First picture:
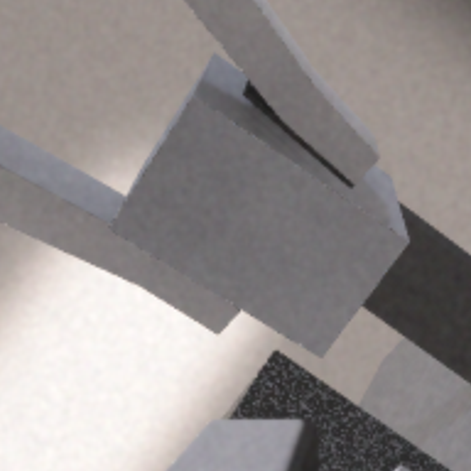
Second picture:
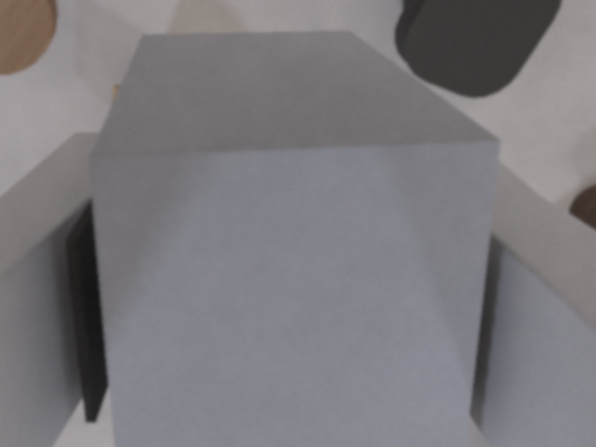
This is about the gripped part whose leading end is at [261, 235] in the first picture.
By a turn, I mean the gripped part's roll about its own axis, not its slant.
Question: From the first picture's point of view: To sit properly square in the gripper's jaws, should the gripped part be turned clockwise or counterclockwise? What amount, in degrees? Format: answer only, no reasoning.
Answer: Clockwise, 7°

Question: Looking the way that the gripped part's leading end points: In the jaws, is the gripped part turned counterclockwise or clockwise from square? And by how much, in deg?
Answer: Clockwise, 7°

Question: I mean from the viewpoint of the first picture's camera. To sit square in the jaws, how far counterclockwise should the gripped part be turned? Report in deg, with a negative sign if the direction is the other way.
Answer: -7
